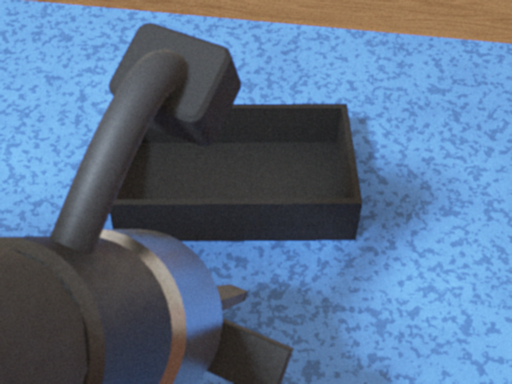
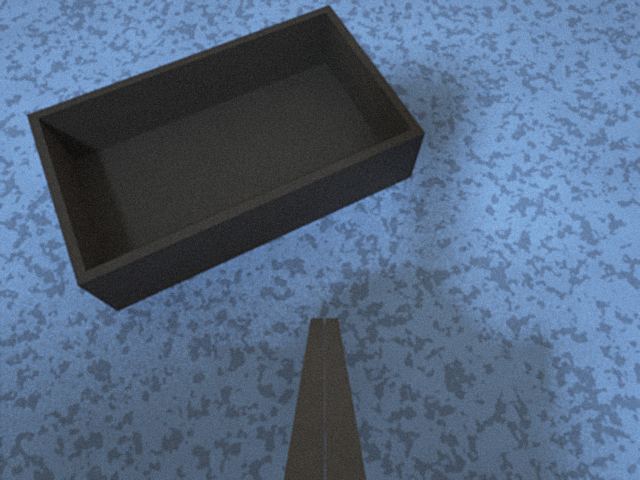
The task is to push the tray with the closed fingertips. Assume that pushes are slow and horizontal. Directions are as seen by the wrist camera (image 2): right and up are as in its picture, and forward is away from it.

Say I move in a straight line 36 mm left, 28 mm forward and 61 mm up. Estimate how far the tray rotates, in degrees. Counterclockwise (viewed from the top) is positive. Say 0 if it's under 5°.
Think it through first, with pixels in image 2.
The push goes from (324, 323) to (242, 174).
In image 2, it goes mostly up.
The center of mass is at (232, 154). Projected to the push's height, it's at (231, 150).
The push's line passes through the center of mass.
Pushing up, through the center of mass, slides it with almost no turn.
Answer: 0
